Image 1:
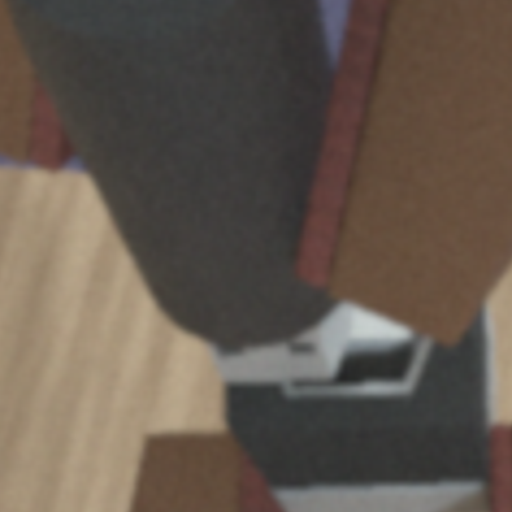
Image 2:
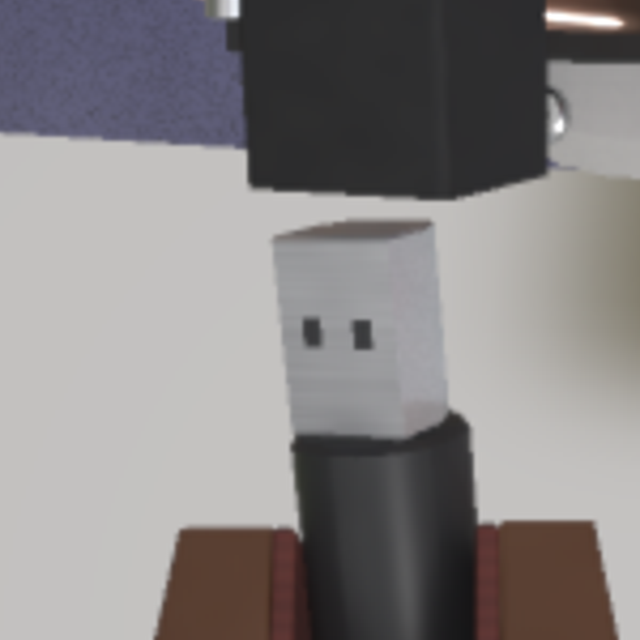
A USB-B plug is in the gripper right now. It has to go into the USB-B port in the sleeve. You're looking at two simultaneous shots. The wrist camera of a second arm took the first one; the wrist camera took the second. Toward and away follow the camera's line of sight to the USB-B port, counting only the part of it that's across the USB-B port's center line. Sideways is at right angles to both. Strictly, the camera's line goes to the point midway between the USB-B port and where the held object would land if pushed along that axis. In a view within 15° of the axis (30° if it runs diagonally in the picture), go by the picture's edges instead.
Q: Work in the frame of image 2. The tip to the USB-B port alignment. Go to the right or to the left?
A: right

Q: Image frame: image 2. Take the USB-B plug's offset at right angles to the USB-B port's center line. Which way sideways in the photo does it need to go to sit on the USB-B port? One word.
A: right

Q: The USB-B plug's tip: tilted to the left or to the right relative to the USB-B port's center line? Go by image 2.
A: left

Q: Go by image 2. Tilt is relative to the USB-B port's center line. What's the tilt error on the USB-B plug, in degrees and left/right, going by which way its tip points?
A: 3° left

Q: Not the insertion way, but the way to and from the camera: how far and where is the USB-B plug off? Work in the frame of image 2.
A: 2.5 mm too far from the camera
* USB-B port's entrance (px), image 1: (348, 315)
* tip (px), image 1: (277, 315)
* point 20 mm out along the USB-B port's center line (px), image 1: (292, 174)
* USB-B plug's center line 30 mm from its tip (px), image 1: (195, 71)
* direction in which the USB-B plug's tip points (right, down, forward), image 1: [-0.03, 0.24, 0.97]
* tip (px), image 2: (361, 227)
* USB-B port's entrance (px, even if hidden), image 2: (401, 181)
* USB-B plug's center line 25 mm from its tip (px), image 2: (399, 626)
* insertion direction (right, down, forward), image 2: [-0.01, -0.94, -0.35]
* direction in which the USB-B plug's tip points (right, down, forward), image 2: [-0.06, -0.94, -0.33]
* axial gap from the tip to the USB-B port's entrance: 0.29 cm
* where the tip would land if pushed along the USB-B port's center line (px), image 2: (359, 177)
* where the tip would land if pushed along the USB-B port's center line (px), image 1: (286, 332)

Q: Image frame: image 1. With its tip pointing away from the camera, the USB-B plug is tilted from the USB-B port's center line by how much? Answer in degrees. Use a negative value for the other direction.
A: 1

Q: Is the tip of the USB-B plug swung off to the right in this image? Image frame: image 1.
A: No.

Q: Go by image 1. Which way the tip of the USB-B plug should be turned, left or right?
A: It should be turned to the right.
